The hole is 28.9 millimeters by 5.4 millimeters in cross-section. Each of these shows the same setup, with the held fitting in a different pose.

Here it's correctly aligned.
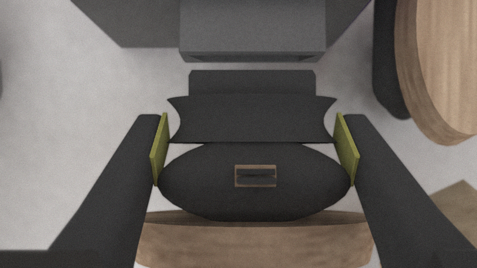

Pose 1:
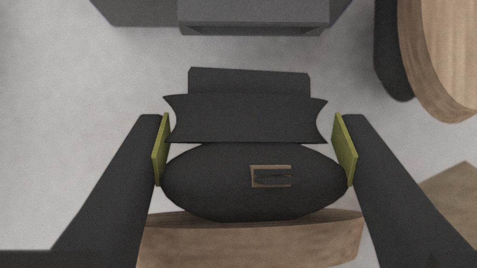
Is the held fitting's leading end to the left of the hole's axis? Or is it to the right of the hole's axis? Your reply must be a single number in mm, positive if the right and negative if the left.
-0.9
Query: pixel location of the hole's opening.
[252, 30]

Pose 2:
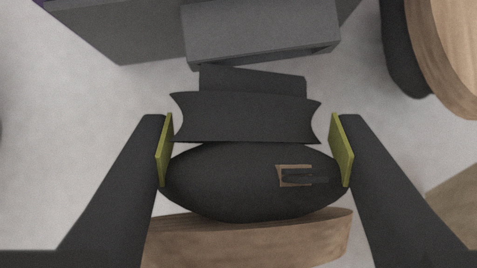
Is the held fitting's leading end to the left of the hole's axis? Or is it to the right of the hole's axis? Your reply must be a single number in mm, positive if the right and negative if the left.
-3.1
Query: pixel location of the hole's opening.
[263, 58]

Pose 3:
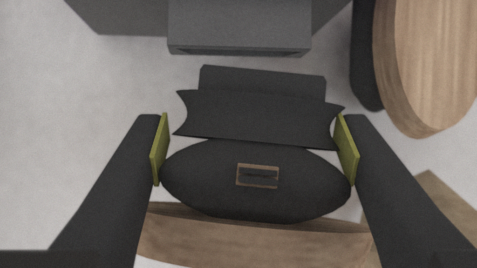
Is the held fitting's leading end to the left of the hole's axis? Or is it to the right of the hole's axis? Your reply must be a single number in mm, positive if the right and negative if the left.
5.6
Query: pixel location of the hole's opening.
[238, 52]

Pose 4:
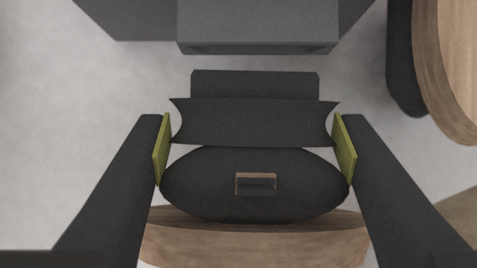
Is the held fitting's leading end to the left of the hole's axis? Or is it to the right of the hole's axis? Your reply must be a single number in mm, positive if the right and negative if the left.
-0.4
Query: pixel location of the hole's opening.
[256, 50]

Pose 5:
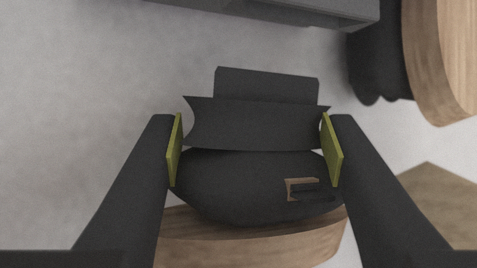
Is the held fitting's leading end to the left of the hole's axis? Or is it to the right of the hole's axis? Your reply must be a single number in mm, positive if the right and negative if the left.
-7.9
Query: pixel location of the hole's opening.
[302, 16]

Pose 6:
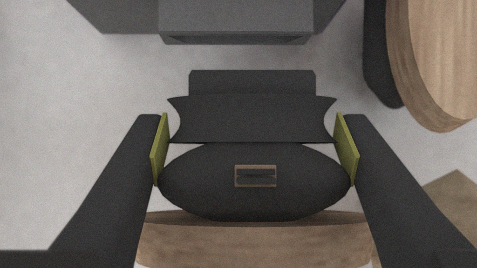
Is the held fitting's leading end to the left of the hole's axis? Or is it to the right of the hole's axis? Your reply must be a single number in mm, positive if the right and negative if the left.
3.6
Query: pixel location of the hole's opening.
[235, 39]

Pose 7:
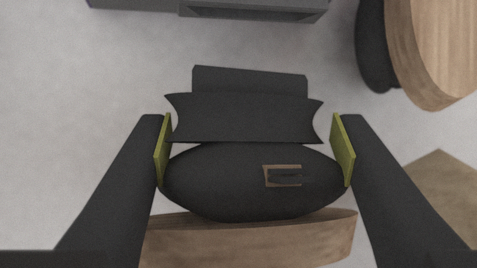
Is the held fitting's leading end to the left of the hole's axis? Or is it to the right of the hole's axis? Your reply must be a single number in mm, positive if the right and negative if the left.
-0.7
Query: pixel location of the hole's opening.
[251, 14]
